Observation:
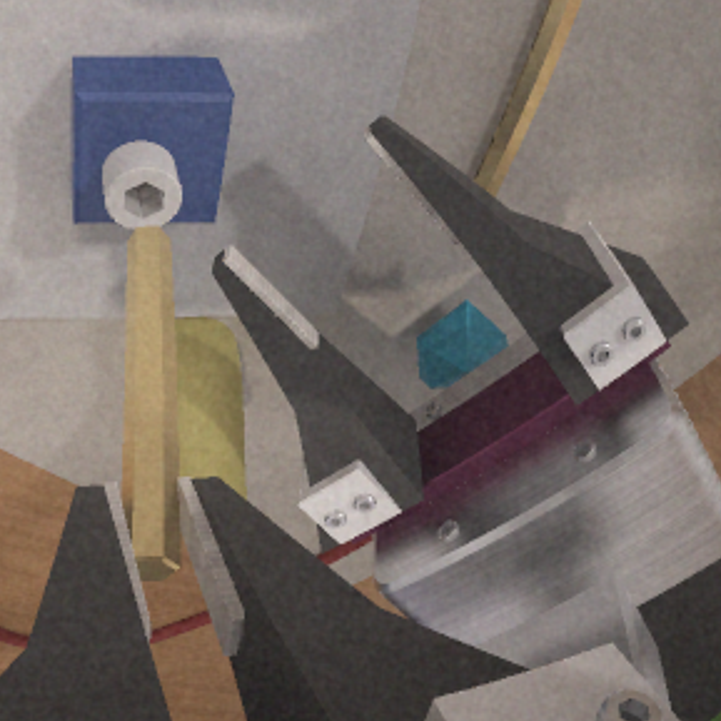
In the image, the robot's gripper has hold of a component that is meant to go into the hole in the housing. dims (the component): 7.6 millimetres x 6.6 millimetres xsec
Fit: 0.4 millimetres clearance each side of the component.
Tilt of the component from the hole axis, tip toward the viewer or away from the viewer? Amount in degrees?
1 degree toward
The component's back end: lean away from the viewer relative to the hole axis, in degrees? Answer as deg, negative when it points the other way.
1
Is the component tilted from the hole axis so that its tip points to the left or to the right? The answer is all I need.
Right
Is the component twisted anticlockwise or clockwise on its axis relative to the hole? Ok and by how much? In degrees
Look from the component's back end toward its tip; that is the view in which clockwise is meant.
21 degrees clockwise
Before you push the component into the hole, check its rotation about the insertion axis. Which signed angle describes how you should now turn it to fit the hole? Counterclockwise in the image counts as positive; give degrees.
+21°
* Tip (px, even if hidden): (148, 239)
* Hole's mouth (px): (144, 200)
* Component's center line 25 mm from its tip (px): (150, 347)
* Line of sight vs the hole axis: 37 degrees
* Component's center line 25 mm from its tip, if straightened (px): (166, 343)
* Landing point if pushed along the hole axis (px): (142, 203)
